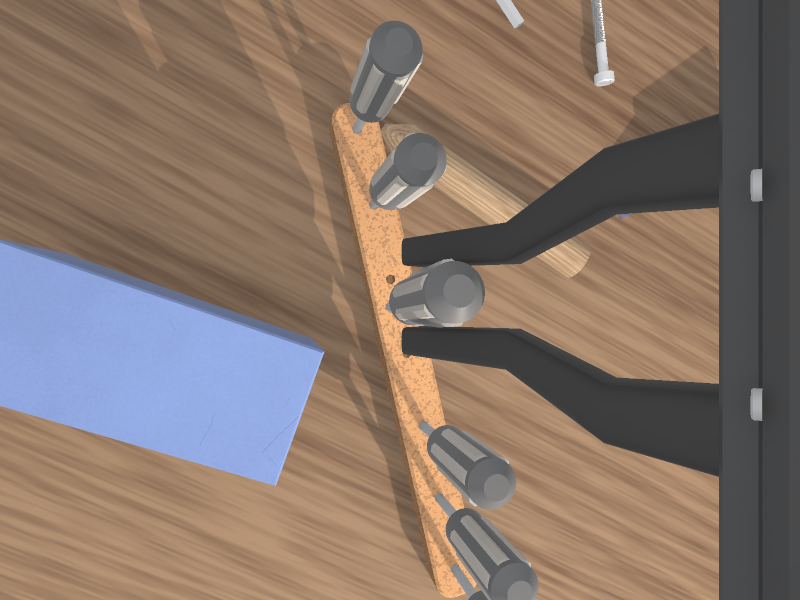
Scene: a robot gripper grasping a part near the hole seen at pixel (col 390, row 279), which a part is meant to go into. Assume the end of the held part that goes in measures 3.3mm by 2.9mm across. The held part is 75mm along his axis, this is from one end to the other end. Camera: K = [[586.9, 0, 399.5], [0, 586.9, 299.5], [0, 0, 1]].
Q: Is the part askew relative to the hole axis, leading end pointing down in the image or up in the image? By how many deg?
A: down, 3°
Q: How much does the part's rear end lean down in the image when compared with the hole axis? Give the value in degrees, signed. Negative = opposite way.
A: -3
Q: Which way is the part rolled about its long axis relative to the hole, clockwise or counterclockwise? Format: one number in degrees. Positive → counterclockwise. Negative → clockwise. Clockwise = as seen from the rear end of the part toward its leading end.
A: -13
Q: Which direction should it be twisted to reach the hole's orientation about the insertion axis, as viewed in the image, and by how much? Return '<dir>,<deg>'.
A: counterclockwise,13
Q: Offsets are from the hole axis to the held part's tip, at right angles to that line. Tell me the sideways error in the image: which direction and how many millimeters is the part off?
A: Left, 4 mm
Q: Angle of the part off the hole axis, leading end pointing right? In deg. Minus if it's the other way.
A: 1
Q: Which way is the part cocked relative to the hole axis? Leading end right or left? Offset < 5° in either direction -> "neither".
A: neither
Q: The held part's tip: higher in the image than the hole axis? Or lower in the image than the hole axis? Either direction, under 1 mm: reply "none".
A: lower
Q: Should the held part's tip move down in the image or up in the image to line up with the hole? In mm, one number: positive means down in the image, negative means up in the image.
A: -9
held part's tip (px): [389, 306]
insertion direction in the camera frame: [-0.21, 0.00, 0.98]
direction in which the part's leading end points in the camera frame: [-0.20, 0.05, 0.98]
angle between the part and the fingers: 46°
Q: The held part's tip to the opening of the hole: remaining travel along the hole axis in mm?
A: Unclear when looking along the axis: about 8 to 30 mm. A side view would settle it.
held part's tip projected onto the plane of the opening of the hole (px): [379, 306]
